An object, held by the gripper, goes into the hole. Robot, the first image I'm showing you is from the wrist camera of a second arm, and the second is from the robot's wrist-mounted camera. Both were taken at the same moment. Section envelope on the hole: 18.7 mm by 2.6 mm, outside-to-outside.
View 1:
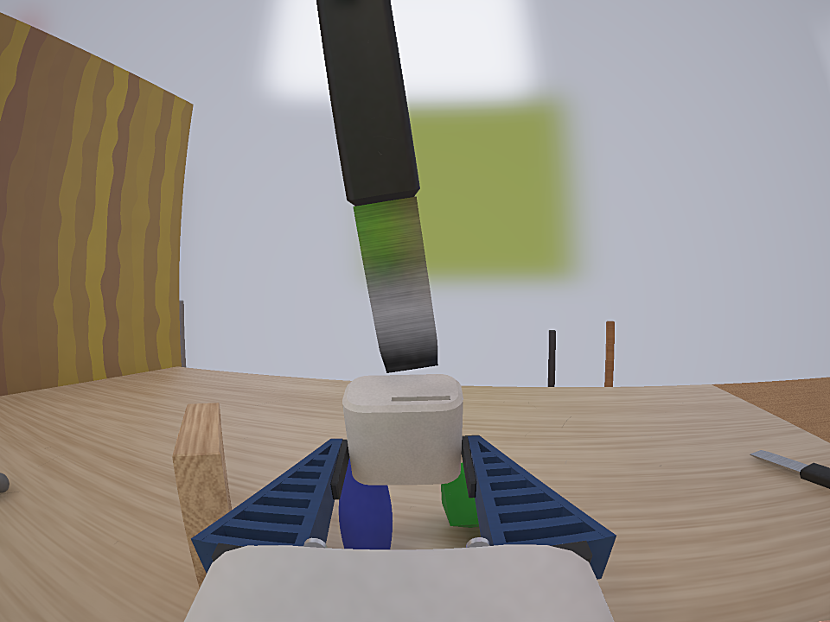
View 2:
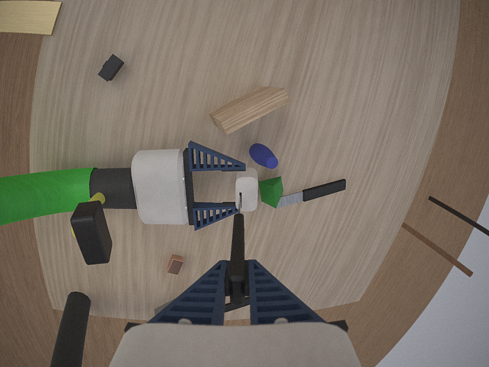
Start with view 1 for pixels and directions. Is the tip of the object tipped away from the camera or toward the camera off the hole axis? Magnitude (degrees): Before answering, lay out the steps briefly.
If it were straight, the object would be seen about 62° from end-on
It's seen about 64° from end-on
Its tail end leans 64 - 62 = 2° away from the camera, so its tip points toward the camera
Final answer: 2° toward

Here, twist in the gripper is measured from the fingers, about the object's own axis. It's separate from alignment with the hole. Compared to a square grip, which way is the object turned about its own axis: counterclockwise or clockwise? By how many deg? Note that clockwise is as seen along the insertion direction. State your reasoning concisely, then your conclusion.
Across its tip, its midline runs from [386, 372] to [438, 365]
Square in the fingers, that would run from [386, 372] to [438, 365]
So it's rolled about 0°
Final answer: 0°

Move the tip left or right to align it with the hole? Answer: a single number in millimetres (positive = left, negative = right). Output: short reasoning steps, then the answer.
Tip at [412, 369], hole at [420, 398]
Gap along the axis ≈ 10.9 mm
Pushed straight in, it lands at [413, 399]
Its miss has a component of 7.4 px left
Scale that way ≈ 3.14 px/mm
Offset = 7.4 / 3.14 = 2.4 mm
Final answer: -2.4

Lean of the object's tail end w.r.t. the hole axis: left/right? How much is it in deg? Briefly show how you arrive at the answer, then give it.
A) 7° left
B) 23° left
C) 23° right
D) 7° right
Tip at [412, 369]
50 mm back along its center line: [385, 205]
If it were straight, that would be at [406, 203]
The difference has a component of 21.8 px left
At about 3.67 px/mm, that's 21.8 / 3.67 = 5.9 mm
Its tail end leans asin(5.9 / 50) = 7° that way, so its tip points right
Final answer: A

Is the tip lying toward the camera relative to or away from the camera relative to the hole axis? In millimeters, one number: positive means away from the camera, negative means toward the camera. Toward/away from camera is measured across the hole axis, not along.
0.0
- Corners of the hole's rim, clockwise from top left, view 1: [391, 397], [449, 395], [450, 399], [391, 401]
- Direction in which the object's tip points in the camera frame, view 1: [0.15, 0.94, 0.31]
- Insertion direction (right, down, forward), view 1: [0.03, 0.94, 0.34]
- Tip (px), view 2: [240, 203]
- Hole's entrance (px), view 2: [240, 200]
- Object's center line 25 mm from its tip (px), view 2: [239, 212]
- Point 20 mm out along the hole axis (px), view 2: [239, 209]
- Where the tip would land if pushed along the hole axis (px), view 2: [240, 198]
